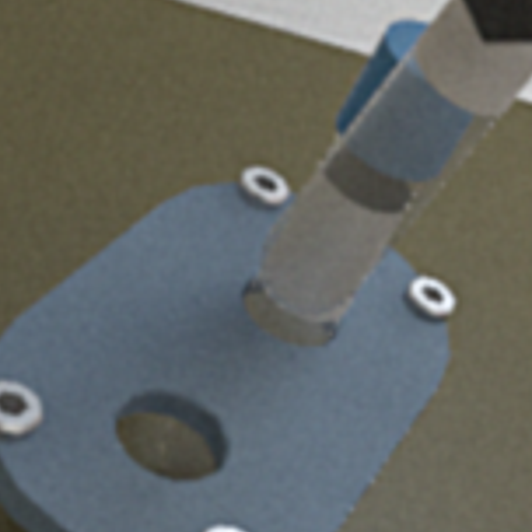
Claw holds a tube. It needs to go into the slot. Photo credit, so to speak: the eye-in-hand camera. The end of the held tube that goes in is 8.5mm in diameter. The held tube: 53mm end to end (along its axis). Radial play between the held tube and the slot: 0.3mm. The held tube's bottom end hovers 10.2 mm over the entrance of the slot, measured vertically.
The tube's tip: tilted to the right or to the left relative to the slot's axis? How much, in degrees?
7° left

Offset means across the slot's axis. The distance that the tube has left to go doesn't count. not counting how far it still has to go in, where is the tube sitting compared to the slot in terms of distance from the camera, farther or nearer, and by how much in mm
farther, 9.1 mm

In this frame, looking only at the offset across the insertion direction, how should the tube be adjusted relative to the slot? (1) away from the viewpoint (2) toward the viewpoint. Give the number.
2

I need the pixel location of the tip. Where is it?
(287, 293)

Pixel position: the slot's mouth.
(172, 434)

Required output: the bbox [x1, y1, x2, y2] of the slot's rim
[116, 391, 227, 479]

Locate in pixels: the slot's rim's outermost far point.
(193, 400)

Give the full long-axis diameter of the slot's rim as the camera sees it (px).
117

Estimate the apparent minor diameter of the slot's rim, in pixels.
81

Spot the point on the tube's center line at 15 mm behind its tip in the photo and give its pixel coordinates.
(385, 170)

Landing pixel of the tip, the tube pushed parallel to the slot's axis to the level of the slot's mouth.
(236, 381)

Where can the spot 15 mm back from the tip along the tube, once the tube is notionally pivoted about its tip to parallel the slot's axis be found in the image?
(368, 155)

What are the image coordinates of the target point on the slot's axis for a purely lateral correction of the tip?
(226, 341)
